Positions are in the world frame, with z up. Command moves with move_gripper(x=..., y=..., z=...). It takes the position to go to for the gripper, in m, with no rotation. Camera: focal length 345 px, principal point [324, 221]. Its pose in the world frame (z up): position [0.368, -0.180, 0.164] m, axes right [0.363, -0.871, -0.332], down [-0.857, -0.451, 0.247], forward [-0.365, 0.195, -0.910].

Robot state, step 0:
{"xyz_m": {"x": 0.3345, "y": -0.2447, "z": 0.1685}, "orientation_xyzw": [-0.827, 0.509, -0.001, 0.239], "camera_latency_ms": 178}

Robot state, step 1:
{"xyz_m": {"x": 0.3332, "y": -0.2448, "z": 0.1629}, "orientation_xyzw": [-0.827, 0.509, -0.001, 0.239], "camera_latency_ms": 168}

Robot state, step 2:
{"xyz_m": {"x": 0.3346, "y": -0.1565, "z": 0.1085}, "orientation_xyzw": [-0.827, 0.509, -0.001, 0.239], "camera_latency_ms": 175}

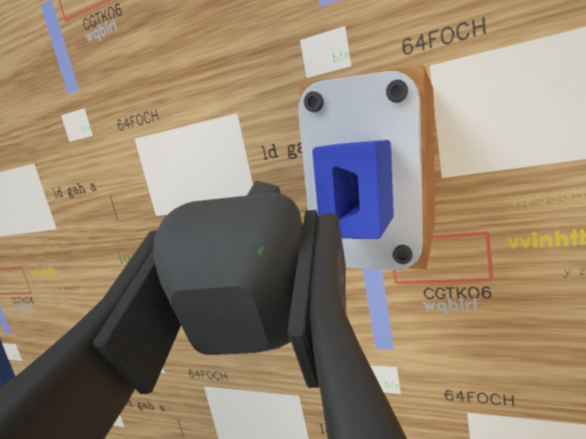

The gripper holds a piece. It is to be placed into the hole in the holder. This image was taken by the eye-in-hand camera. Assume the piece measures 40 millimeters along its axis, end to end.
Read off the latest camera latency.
175 ms
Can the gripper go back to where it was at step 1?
move_gripper(x=0.3332, y=-0.2448, z=0.1629)
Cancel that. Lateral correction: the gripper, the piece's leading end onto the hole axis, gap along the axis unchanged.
move_gripper(x=0.3438, y=-0.1720, z=0.1085)
